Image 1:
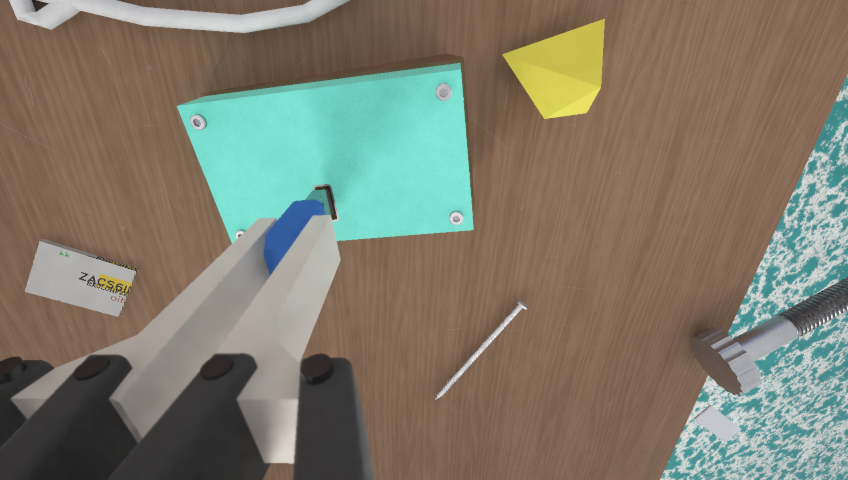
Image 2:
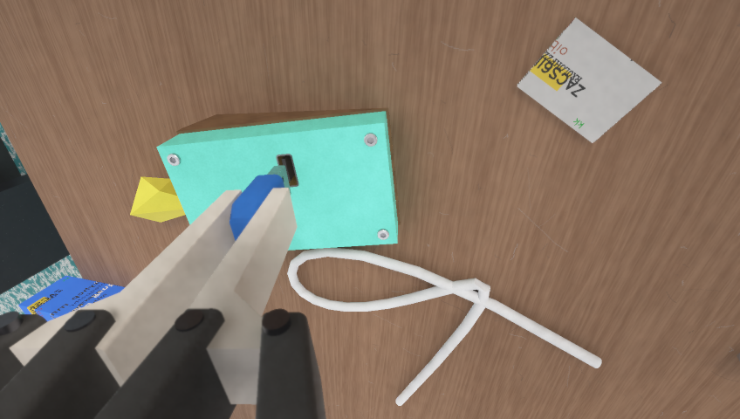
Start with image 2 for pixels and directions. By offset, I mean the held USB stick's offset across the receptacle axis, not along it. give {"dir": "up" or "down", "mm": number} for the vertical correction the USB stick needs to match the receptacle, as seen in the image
{"dir": "up", "mm": 1.4}
